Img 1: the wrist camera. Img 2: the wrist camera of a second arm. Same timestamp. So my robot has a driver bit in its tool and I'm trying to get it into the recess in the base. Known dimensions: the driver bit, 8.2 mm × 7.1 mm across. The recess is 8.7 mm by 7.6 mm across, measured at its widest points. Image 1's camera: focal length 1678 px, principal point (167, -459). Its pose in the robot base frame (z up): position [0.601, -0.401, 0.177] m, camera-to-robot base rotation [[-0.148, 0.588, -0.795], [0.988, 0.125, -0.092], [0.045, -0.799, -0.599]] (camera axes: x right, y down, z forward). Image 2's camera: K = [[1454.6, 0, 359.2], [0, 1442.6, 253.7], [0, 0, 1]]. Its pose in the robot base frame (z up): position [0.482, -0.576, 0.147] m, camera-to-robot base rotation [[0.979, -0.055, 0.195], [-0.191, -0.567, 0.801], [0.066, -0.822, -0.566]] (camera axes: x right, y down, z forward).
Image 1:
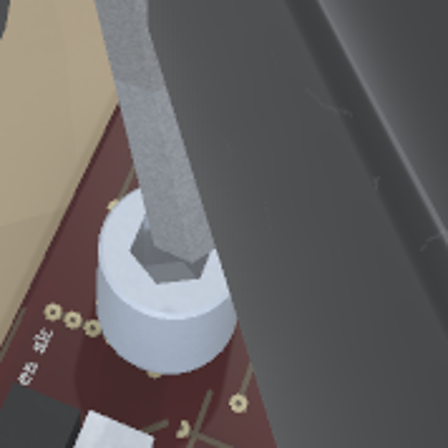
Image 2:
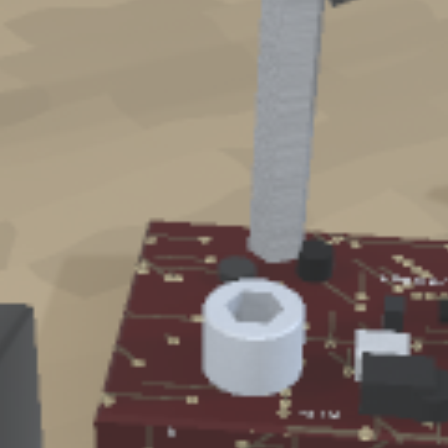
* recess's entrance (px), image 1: (172, 245)
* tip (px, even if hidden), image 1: (192, 226)
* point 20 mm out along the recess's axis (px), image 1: (182, 128)
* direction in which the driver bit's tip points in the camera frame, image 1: [0.14, 0.81, 0.56]
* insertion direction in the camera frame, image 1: [-0.05, 0.80, 0.60]
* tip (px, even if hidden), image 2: (276, 246)
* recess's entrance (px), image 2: (254, 306)
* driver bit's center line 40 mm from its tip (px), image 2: (291, 21)
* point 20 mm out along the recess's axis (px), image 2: (258, 192)
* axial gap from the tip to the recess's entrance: 9.3 mm
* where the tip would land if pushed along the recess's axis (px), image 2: (273, 297)
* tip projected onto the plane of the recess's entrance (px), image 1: (187, 278)

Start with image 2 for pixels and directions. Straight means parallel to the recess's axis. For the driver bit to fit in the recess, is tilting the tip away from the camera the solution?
No

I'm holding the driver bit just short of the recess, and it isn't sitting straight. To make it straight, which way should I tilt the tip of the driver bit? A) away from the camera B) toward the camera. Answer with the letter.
B

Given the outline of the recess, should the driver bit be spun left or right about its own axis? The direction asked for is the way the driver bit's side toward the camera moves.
left

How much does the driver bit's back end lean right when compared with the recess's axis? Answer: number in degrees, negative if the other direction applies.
1

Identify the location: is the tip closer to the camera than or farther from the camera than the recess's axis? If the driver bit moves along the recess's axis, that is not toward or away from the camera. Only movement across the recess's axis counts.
farther

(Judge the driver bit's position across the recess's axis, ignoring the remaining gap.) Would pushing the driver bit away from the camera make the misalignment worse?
Yes

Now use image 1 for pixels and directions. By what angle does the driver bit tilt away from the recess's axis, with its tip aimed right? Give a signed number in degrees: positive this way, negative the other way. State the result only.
11

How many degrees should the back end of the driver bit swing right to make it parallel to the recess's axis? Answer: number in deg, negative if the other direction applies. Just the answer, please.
11
